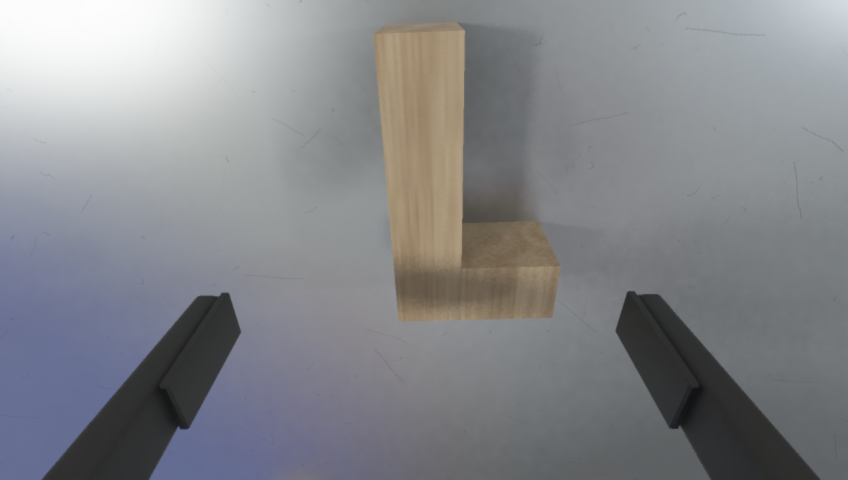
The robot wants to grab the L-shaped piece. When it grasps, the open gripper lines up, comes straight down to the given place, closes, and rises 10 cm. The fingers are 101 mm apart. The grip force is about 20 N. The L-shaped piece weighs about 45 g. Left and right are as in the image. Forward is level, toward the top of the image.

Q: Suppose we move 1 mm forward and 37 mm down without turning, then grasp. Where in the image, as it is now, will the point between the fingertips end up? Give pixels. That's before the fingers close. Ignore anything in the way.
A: [428, 237]

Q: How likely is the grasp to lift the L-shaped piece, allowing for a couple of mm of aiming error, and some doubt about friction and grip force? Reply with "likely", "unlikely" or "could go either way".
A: likely
